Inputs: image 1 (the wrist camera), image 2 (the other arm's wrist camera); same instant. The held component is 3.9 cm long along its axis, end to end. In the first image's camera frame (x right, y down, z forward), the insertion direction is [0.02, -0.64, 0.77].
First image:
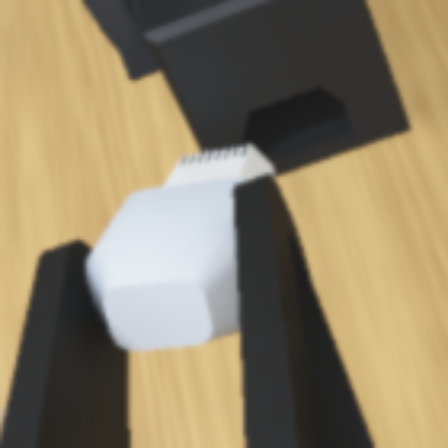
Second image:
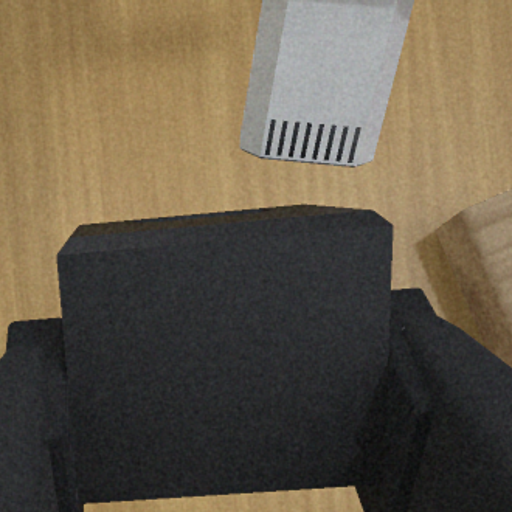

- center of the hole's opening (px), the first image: (294, 125)
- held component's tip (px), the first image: (223, 178)
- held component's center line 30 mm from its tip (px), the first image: (175, 278)
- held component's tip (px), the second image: (304, 154)
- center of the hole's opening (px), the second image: (202, 216)
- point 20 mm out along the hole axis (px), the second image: (195, 16)
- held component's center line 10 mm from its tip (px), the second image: (326, 53)
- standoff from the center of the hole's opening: 5.5 mm
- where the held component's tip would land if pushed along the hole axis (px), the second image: (304, 206)
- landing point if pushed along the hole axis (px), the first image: (221, 157)

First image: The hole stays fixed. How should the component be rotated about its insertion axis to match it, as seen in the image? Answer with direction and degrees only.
counterclockwise 8 degrees

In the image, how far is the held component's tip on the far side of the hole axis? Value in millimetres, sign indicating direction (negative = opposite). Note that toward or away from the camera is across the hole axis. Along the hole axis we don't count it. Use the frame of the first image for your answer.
3.4

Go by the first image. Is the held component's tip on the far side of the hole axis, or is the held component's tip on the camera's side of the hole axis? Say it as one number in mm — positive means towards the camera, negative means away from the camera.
-3.4

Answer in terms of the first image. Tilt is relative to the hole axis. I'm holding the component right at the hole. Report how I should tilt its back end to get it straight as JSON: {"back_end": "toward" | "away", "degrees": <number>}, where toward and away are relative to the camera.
{"back_end": "away", "degrees": 13}

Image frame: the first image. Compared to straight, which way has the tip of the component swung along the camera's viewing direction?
Away from the camera

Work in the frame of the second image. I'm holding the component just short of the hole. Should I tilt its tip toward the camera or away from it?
Toward the camera.

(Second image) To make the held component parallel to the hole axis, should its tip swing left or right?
right

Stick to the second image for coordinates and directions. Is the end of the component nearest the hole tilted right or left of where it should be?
left
